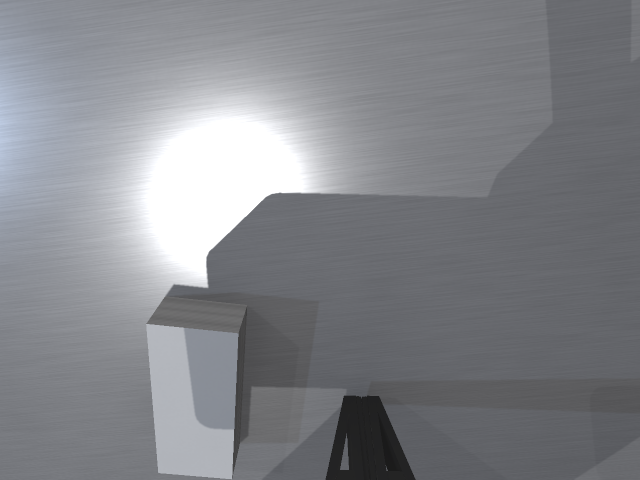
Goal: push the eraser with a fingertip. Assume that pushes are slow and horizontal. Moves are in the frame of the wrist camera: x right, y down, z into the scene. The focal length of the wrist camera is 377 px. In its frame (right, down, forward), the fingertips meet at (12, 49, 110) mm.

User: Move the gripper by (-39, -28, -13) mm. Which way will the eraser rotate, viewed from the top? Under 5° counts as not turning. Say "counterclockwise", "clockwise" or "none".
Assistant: counterclockwise
